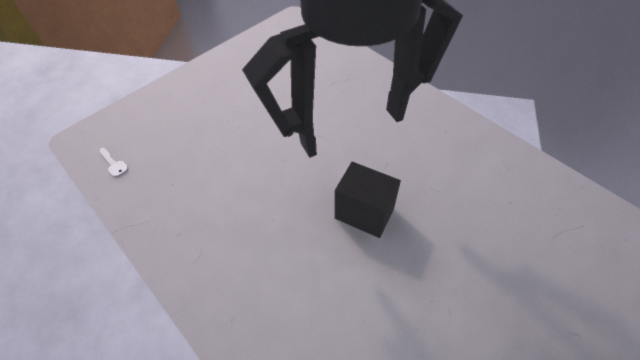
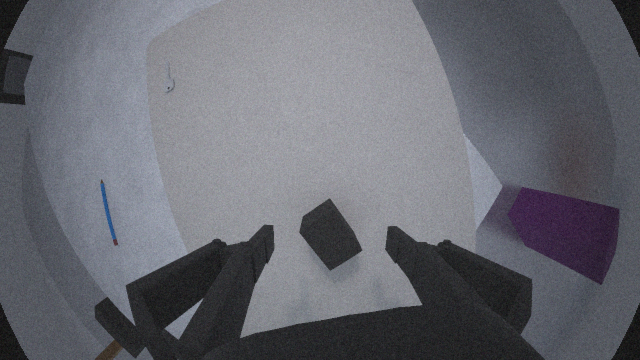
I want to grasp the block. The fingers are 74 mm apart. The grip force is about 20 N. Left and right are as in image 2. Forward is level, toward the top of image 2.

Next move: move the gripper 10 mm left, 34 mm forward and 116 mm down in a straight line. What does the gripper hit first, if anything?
The table
